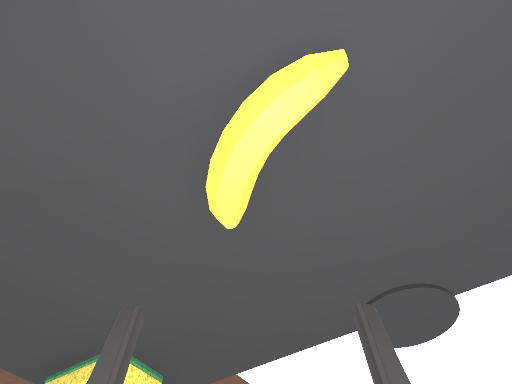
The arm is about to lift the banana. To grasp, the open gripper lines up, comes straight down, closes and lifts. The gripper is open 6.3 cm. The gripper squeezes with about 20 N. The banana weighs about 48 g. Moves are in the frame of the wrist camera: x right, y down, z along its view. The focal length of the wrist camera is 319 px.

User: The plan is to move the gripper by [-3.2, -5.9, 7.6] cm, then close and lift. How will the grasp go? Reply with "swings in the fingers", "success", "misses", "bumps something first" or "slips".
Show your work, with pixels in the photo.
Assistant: Open fingertips: [132, 148] and [250, 148]
Their height above the table: 1.5 cm
Way in: a finger hits the banana at [253, 156].
Answer: bumps something first

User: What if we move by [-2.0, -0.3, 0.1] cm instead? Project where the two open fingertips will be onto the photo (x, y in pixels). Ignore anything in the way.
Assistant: [77, 301] and [288, 299]
